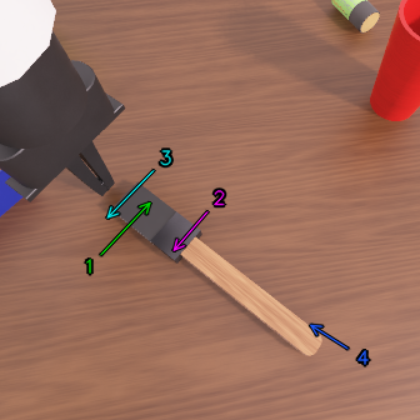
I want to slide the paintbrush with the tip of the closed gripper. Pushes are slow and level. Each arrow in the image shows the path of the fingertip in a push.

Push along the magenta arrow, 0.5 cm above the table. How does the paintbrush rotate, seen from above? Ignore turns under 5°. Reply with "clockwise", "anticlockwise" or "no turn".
anticlockwise
